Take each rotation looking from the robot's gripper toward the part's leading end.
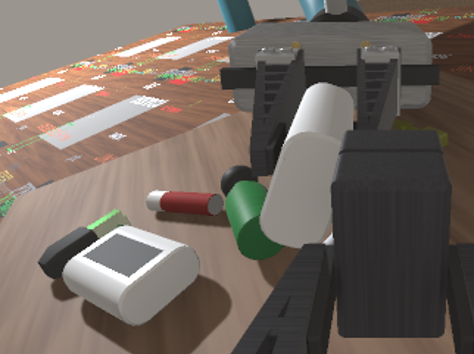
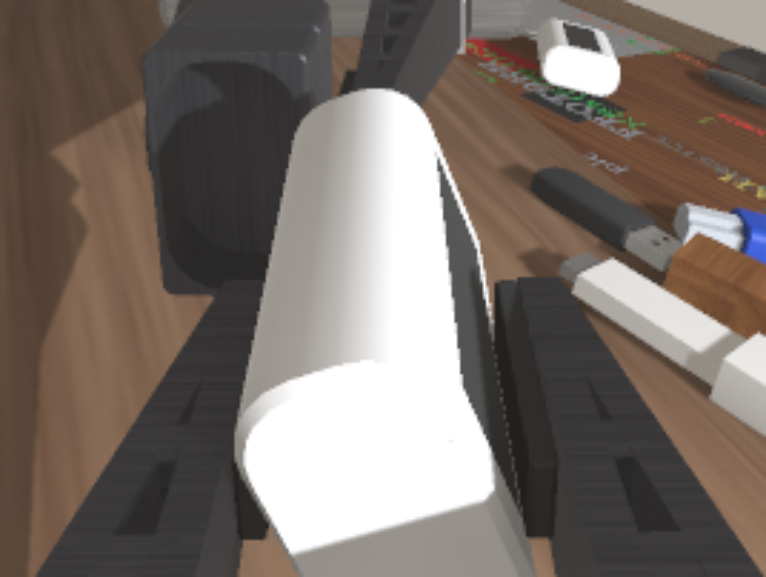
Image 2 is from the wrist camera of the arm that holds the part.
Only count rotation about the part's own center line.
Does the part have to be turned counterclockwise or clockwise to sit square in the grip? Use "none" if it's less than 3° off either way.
Clockwise
